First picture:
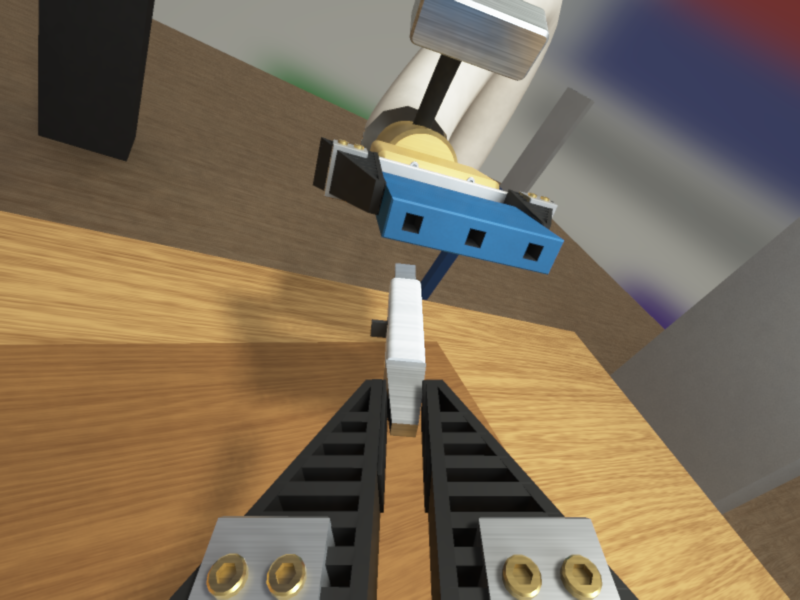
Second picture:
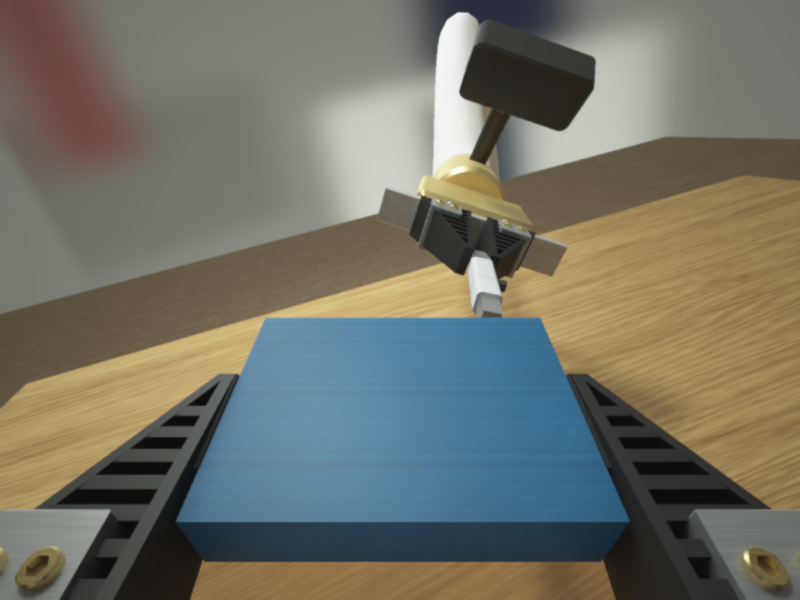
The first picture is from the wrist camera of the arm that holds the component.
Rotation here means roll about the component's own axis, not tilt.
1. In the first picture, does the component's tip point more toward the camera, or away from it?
away

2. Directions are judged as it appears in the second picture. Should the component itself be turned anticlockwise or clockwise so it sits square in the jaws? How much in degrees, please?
7 deg clockwise
